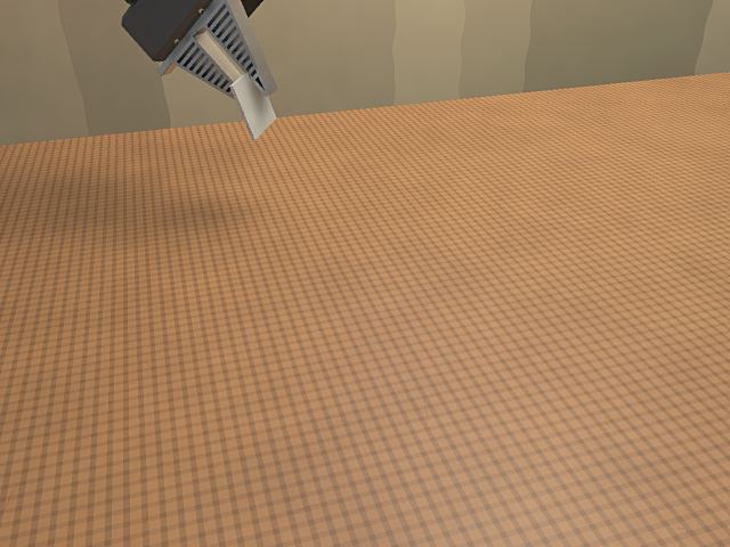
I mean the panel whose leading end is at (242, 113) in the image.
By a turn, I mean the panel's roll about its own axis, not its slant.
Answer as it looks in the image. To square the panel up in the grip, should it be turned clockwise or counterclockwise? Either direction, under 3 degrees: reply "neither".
counterclockwise
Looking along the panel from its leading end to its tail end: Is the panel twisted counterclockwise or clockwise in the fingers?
clockwise
